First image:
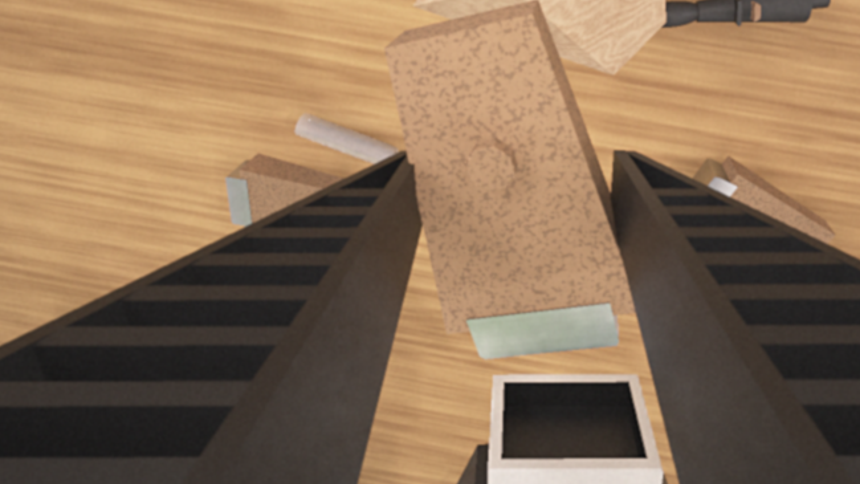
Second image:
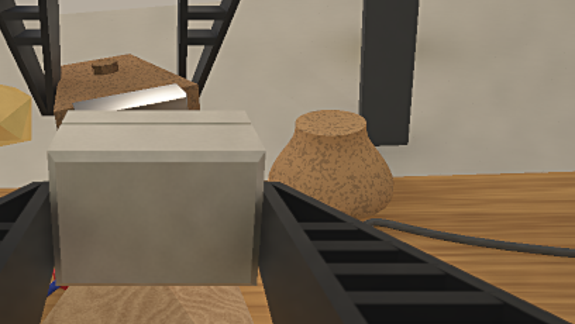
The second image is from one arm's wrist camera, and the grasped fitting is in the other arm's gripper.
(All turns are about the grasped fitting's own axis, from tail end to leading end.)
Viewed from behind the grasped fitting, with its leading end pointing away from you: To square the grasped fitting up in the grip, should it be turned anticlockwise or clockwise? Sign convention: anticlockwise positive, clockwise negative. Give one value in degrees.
+7
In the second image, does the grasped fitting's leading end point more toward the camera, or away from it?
Toward
